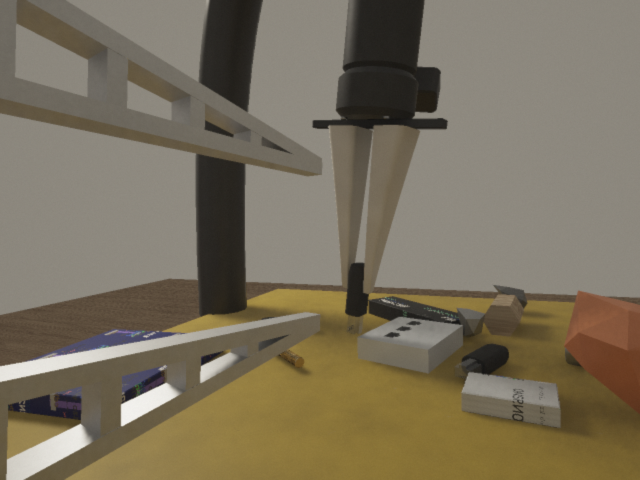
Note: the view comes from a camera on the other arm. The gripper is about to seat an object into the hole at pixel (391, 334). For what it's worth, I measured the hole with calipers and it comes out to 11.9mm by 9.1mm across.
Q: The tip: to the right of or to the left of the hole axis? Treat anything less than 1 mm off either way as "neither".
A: Left

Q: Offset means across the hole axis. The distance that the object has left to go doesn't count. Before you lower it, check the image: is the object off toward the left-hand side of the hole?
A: Yes

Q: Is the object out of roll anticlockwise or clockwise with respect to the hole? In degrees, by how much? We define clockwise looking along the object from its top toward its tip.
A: Unclear from this view: somewhere between 18 degrees clockwise and 14 degrees anticlockwise. I'd look again from closer, or from another side.
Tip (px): (354, 331)
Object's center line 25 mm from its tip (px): (357, 300)
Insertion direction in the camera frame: [0.03, 1.00, 0.06]
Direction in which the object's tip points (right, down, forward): [-0.08, 0.99, 0.15]
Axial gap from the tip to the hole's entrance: 3.3 mm
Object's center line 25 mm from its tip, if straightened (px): (353, 300)
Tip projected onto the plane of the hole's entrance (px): (354, 335)
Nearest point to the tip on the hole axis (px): (391, 330)
